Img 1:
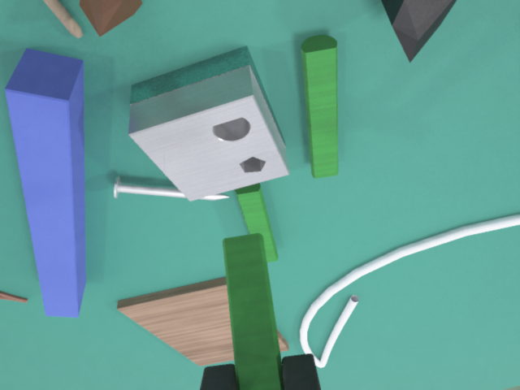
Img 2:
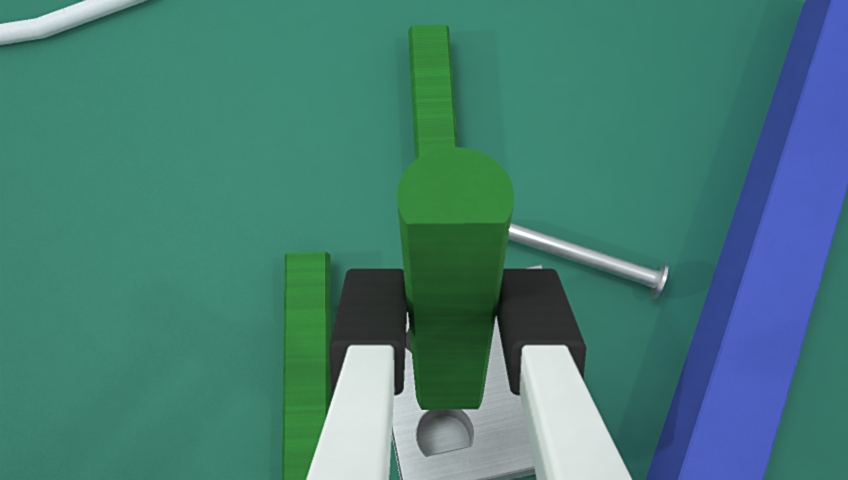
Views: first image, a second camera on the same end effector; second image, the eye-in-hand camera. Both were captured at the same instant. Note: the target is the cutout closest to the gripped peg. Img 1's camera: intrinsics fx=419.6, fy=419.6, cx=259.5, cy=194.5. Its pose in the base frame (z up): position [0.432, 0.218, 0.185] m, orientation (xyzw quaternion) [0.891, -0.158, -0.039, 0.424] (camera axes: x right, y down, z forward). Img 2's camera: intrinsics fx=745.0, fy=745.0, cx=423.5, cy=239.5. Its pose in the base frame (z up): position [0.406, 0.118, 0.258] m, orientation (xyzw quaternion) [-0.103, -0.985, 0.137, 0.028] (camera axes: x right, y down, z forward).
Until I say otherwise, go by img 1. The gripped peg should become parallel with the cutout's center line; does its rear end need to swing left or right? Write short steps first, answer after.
Tip at (242, 239)
30 mm back along its center line: (254, 333)
If it were straight, that would be at (251, 331)
The difference has a component of 3.1 px right
At about 3.4 px/mm, that's 3.1 / 3.4 = 0.9 mm
Its rear end leans asin(0.9 / 30) = 2° that way, so its tip points left
Final answer: Left
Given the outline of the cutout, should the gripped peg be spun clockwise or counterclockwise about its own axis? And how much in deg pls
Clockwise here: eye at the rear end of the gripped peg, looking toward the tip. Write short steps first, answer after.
Across its tip, its midline runs from (222, 242) to (263, 236)
Matched to the cutout, that would run from (223, 244) to (262, 235)
So it's rolled about 12° clockwise
Final answer: Counterclockwise, 12°
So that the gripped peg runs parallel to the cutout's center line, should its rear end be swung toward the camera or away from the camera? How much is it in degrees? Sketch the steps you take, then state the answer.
If it were straight, the gripped peg would be seen about 63° from end-on
It's seen about 69° from end-on
Its rear end leans 69 - 63 = 6° away from the camera, so its tip points toward the camera
Final answer: Toward, 6°
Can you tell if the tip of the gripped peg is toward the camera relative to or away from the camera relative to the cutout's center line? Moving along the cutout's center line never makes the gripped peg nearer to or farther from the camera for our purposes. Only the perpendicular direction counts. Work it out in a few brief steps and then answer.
Tip at (242, 239), cutout at (231, 129)
Gap along the axis ≈ 47.3 mm
Pushed straight in, it lands at (233, 131)
Its miss has a component of 2.3 px away from the camera
Scale that way ≈ 1.73 px/mm
Offset = 2.3 / 1.73 = 1.3 mm
Final answer: Away
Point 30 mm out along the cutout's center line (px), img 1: (237, 193)
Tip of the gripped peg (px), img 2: (449, 390)
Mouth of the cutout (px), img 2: (444, 433)
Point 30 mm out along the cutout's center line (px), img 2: (448, 412)
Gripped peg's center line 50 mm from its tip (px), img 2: (452, 277)
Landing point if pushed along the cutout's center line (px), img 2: (443, 428)
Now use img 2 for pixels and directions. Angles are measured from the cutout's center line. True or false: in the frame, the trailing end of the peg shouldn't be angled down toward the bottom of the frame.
False
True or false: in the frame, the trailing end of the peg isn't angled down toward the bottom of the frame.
True
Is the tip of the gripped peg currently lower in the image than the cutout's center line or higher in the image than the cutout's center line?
Higher
